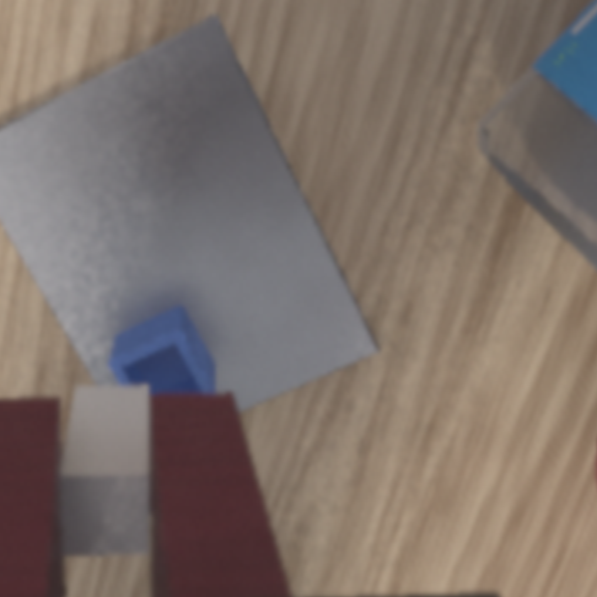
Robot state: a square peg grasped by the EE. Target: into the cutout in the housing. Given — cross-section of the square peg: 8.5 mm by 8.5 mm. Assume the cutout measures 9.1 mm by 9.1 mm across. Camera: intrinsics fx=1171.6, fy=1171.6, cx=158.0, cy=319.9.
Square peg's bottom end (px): [112, 419]
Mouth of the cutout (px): [162, 379]
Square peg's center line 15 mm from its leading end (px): [108, 469]
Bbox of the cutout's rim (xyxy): [121, 342, 202, 416]
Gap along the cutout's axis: 35.3 mm
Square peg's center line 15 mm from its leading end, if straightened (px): [99, 484]

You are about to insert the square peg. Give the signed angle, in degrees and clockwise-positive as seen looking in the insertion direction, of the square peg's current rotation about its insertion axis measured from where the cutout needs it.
+27.0°

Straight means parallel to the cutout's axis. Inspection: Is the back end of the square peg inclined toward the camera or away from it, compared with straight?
The back end is inclined 7.3° toward the camera.

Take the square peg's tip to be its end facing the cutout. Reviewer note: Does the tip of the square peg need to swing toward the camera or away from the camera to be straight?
The tip needs to swing 7.3° toward the camera.

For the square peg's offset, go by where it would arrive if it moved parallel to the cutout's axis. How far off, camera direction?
10.7 mm too close to the camera.

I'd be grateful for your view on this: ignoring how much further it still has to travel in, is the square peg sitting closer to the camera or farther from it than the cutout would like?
closer

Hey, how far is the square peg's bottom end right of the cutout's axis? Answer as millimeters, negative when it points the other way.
-5.6

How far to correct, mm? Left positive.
-5.6 mm

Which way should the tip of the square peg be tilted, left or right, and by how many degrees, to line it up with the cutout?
Right, 2.6 degrees

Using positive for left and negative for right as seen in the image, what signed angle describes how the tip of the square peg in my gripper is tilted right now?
2.6°
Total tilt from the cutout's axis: 7.8°
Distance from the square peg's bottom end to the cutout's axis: 12.1 mm
